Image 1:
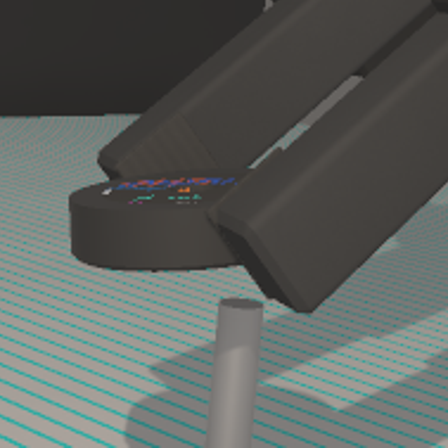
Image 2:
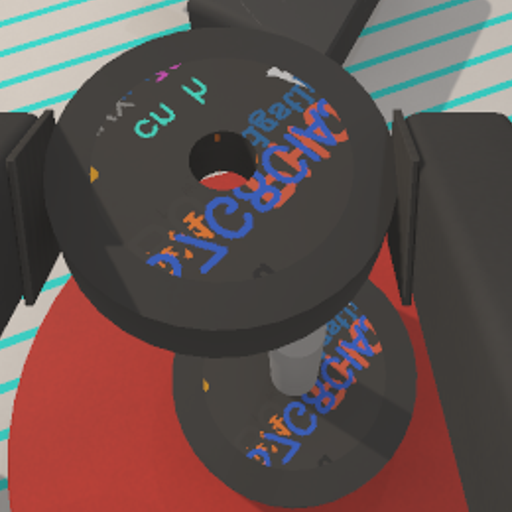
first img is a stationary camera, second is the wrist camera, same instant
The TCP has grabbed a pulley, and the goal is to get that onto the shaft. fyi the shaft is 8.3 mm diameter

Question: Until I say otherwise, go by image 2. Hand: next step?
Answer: Swing the pulley's upper end 4° left and 7° closer to the camera, pivoting on its leading end. Shift the pulley 8.1 mm right and 14.9 mm closer to the camera. Then guide it straight on.
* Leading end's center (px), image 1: (197, 245)
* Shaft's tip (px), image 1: (241, 303)
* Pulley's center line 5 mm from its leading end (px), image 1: (196, 215)
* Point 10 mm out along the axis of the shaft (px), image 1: (246, 248)
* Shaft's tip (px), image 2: (296, 327)
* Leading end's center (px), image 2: (223, 199)
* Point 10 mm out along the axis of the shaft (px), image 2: (297, 309)
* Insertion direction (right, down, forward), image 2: [0.00, 0.46, 0.89]
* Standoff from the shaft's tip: 12.6 mm
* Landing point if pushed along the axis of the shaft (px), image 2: (229, 230)
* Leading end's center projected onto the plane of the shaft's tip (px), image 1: (190, 319)
